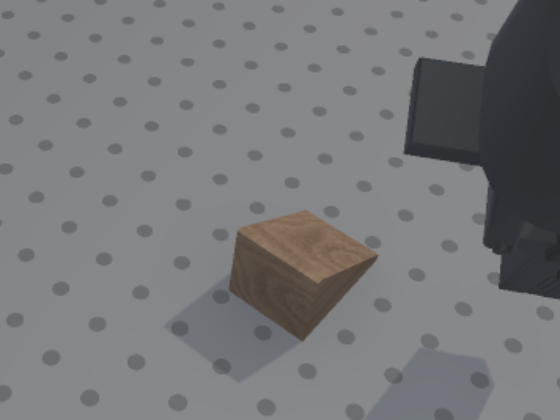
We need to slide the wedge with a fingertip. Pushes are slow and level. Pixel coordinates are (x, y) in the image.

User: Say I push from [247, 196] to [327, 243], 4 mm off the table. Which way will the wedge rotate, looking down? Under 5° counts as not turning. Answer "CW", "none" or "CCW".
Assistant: CW
